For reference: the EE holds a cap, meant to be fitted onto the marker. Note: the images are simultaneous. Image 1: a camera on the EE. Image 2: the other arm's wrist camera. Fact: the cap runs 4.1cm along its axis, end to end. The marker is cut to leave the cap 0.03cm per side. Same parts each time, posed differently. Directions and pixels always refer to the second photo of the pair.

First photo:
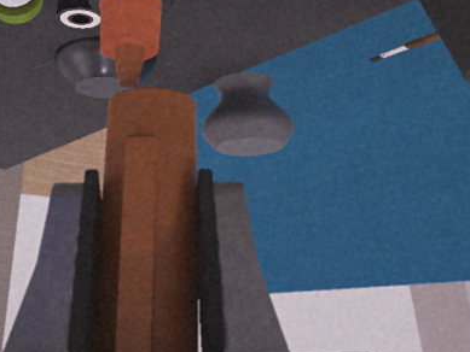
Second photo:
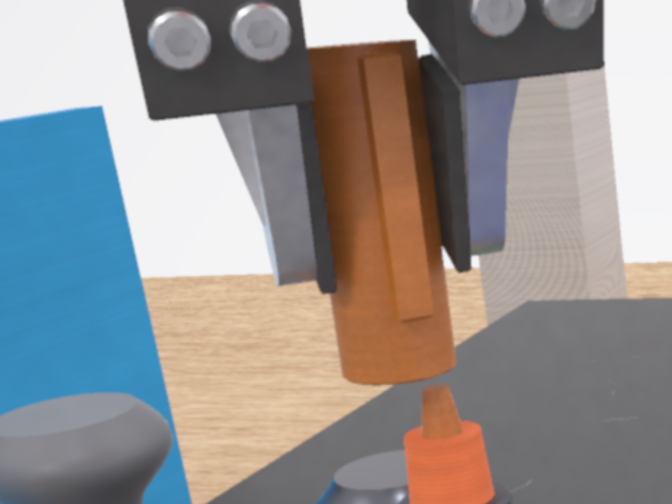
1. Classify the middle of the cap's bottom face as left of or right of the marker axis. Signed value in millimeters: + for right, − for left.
-4.2
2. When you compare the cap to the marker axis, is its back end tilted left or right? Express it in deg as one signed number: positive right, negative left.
1
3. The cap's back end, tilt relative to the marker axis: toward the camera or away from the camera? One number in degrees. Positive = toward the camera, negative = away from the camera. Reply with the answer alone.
0
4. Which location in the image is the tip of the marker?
(435, 387)
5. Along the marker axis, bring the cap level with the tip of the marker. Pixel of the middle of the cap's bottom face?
(403, 391)

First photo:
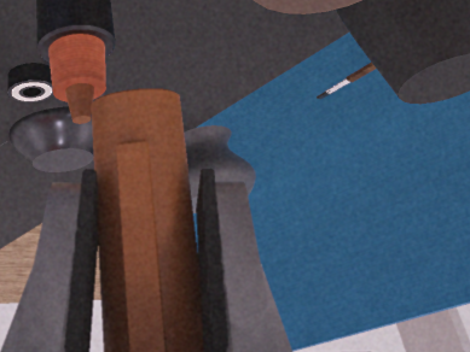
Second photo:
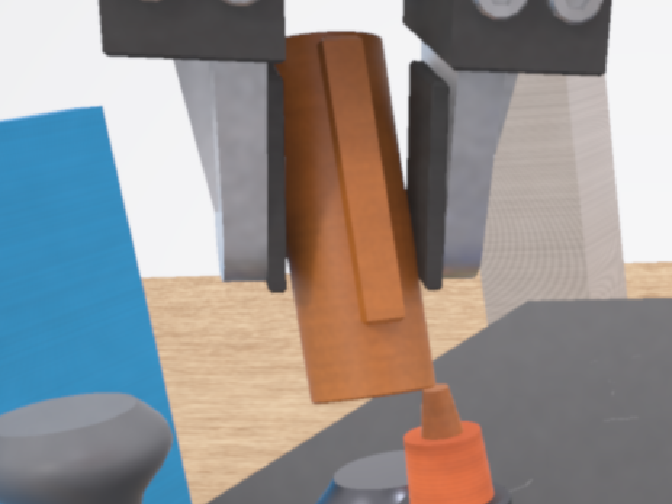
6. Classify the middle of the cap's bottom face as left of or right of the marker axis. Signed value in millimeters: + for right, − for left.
-7.7
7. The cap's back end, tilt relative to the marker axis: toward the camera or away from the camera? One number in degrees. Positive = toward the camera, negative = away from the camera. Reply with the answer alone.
-13
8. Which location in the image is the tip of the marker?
(435, 387)
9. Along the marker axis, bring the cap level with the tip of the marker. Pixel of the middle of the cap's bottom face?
(380, 429)

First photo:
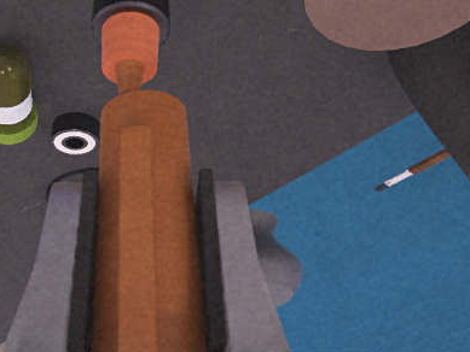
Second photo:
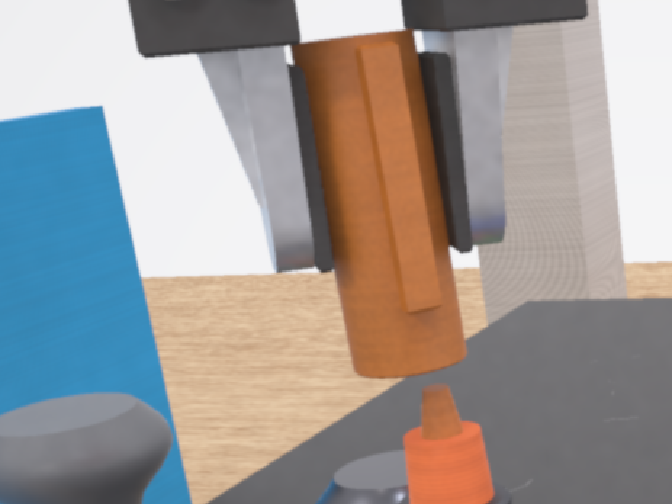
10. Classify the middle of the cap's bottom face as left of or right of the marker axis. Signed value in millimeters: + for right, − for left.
-2.7
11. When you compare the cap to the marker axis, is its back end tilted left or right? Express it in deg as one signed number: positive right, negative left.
-1
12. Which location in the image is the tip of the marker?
(435, 387)
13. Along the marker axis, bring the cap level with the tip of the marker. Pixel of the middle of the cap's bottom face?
(415, 391)

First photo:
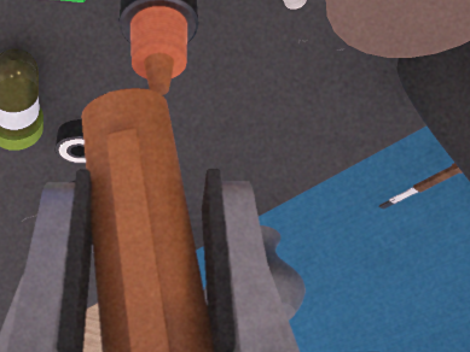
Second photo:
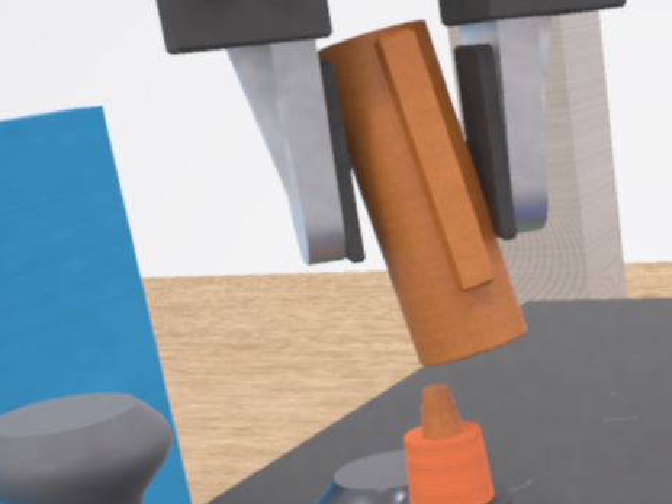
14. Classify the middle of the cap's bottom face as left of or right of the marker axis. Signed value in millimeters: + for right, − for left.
5.8
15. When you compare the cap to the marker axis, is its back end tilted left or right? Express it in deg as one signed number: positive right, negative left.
-11
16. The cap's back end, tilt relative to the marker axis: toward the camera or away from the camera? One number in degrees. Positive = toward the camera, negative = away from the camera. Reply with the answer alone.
-6
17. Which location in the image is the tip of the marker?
(435, 387)
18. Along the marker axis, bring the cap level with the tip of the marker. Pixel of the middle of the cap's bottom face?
(478, 379)
